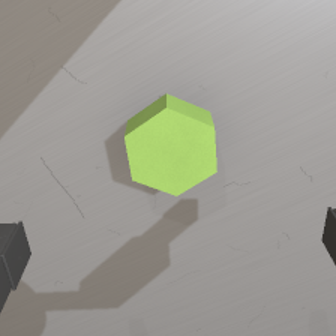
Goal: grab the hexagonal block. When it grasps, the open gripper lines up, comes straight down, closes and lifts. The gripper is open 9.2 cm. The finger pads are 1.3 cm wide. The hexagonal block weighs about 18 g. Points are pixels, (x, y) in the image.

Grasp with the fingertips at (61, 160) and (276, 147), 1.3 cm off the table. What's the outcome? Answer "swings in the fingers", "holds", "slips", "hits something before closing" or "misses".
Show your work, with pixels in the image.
Way in: clear.
The fingers overlap it by 0.3 cm from their tips.
Width at the pads: 3.6 cm
Once gripped, the pads press on it head-on.
Weight: about 18 g
Center of mass: (171, 145), 0.1 cm horizontally from the middle of where it's gripped
The pads can hold that.
Answer: holds
